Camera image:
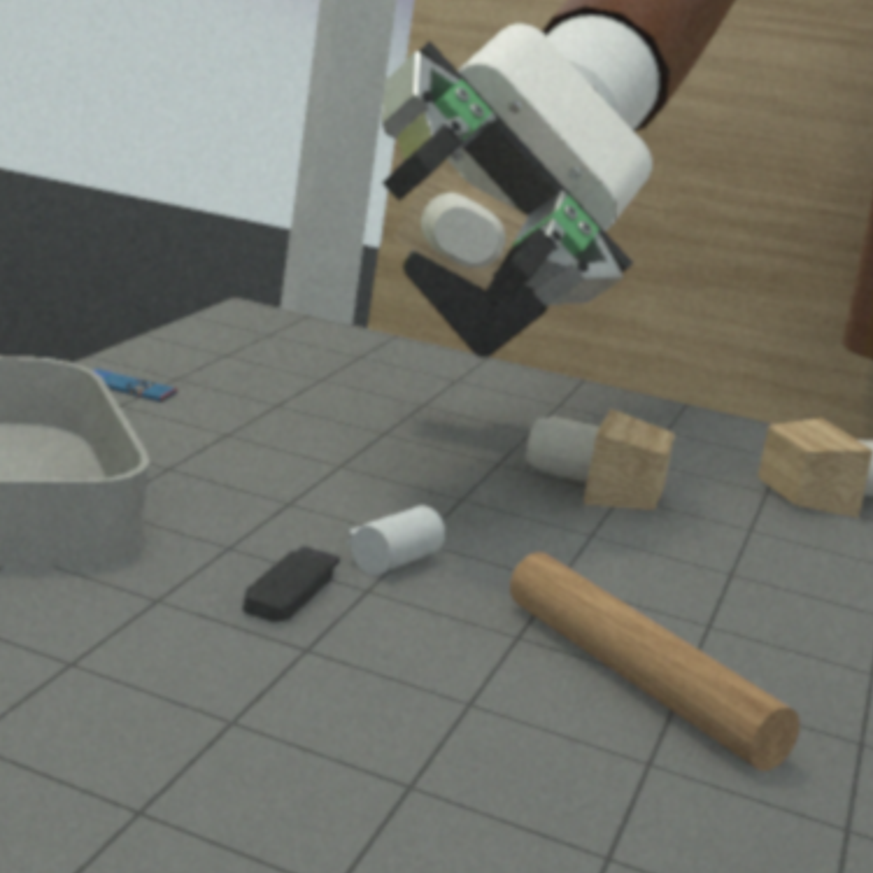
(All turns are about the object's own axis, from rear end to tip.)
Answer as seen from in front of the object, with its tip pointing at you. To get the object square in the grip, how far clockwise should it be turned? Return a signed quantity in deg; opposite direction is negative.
19

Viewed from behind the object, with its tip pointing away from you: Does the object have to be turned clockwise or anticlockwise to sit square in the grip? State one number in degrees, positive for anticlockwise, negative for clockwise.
19

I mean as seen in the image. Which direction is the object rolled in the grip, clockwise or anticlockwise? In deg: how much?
19° anticlockwise
